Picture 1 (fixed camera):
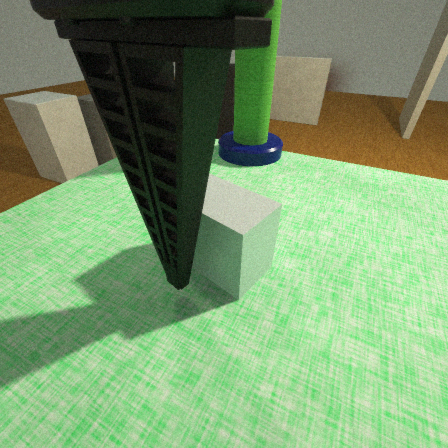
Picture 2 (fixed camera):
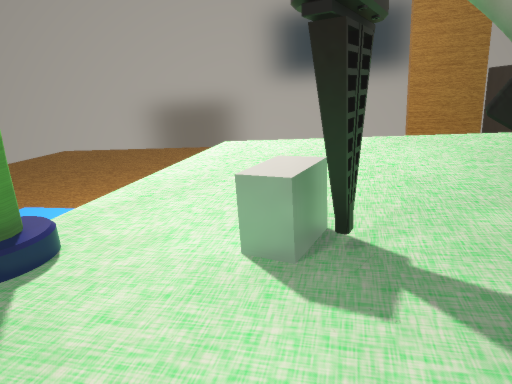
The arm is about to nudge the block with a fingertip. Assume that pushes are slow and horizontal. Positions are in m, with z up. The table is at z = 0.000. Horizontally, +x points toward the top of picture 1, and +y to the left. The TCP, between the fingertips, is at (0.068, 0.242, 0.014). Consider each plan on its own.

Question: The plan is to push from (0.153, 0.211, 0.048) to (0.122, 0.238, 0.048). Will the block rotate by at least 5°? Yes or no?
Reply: Yes

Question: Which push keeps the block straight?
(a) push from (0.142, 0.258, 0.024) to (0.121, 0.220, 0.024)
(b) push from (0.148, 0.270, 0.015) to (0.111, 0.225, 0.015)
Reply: (b)

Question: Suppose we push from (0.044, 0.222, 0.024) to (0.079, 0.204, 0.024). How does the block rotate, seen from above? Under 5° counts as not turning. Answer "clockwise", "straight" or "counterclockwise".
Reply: counterclockwise
